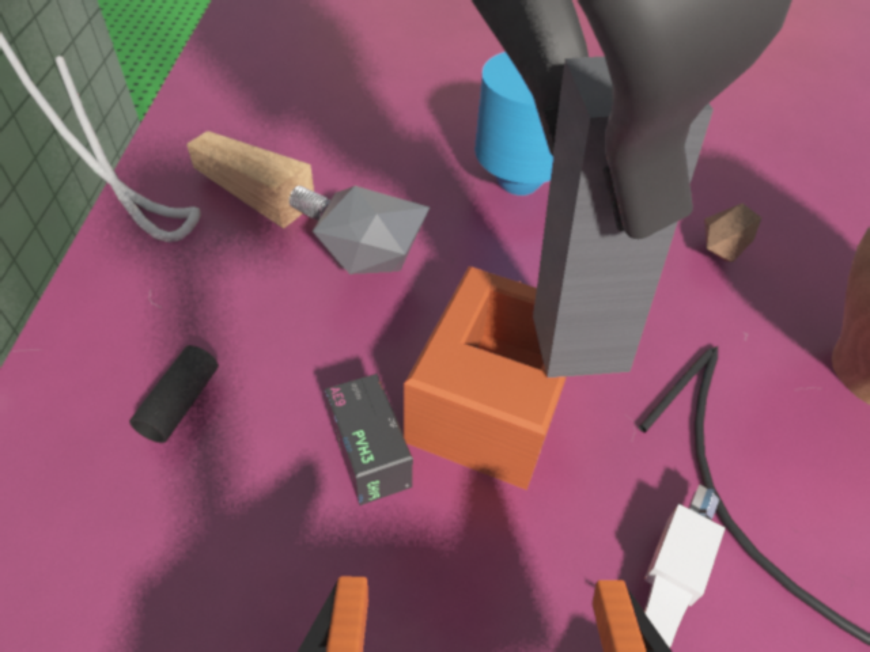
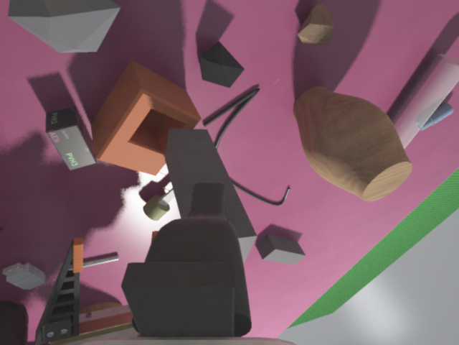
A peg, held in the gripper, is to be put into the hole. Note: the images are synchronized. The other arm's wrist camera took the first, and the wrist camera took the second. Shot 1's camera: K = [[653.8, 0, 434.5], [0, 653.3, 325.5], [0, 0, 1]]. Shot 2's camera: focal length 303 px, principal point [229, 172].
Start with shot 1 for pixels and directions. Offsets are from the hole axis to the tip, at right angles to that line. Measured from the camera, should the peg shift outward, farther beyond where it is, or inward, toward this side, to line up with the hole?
Outward
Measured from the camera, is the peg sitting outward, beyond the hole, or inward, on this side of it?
Inward
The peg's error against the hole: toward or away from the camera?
Toward
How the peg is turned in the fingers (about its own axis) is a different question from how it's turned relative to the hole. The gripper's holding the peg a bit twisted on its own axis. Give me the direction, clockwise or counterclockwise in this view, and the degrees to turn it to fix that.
Counterclockwise, 13°
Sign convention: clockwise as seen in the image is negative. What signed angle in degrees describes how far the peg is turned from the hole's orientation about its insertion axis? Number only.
27
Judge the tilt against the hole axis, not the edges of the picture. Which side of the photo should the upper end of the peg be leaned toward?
The right.
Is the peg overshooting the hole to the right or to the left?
right
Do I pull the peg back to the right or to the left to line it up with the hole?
left
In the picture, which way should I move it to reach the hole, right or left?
left
